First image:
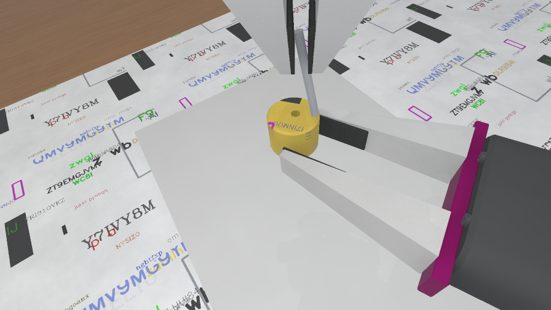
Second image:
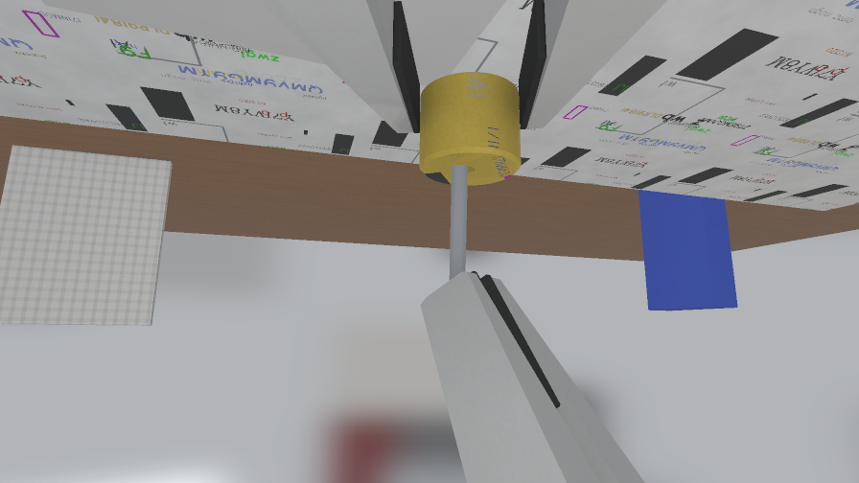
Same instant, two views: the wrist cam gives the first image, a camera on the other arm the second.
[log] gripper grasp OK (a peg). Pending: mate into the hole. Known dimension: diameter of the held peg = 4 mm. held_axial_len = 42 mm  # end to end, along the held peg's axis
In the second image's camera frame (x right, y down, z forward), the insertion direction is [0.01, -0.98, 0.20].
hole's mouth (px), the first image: (295, 113)
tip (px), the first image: (315, 114)
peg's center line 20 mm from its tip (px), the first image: (307, 78)
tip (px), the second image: (459, 165)
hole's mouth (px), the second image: (466, 169)
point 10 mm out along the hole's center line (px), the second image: (466, 205)
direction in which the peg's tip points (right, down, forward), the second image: [0.02, -1.00, -0.04]
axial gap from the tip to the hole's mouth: 3 mm
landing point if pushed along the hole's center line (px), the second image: (459, 155)
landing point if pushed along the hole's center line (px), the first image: (314, 118)

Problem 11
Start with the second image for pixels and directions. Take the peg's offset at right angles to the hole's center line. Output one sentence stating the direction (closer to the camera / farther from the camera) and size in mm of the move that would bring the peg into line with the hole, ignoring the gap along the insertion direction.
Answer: Move it 10 mm farther from the camera.

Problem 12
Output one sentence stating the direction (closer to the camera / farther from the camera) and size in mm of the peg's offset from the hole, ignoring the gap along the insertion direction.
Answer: The peg is 10 mm closer to the camera.

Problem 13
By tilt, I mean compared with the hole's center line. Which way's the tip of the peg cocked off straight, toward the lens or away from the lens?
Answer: Toward

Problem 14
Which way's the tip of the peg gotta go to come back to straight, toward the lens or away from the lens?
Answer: Away

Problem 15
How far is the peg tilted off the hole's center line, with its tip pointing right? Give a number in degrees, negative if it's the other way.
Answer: +1.5

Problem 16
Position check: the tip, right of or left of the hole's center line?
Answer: left

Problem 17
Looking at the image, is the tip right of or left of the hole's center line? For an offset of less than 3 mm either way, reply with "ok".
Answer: ok

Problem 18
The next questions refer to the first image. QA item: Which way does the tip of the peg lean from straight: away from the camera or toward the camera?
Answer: The tip leans 7.8° toward the camera.

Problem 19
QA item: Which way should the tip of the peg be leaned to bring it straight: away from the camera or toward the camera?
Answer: The tip should be leaned 7.8° away from the camera.

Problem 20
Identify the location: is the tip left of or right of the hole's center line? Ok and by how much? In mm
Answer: 10 mm right

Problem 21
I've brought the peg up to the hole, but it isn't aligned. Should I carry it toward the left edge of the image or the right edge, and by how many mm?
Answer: The left edge, 10 mm
